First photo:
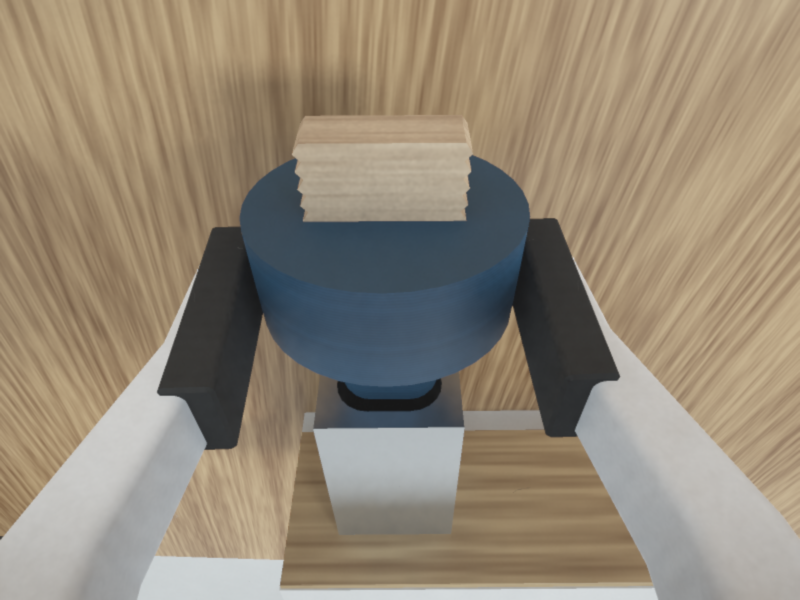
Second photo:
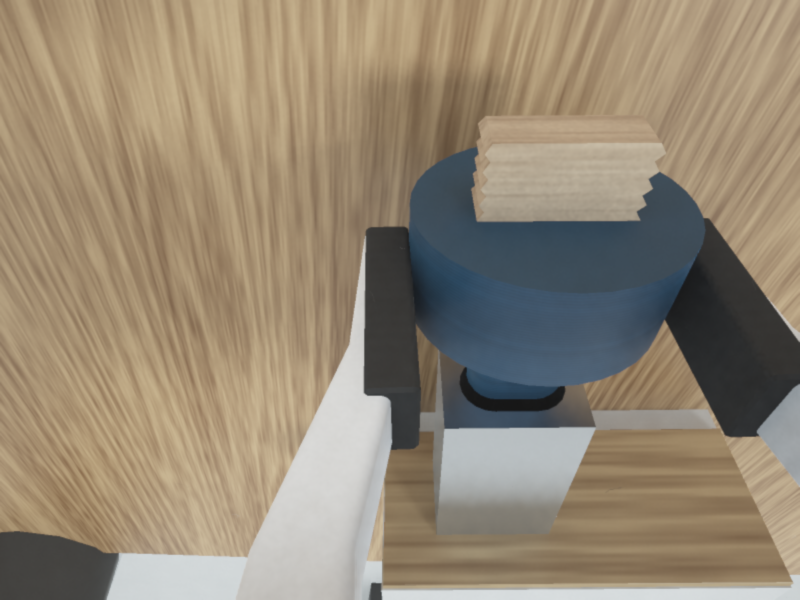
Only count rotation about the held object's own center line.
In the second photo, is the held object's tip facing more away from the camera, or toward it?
Away

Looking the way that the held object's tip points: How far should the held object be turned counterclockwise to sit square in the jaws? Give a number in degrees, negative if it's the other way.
2
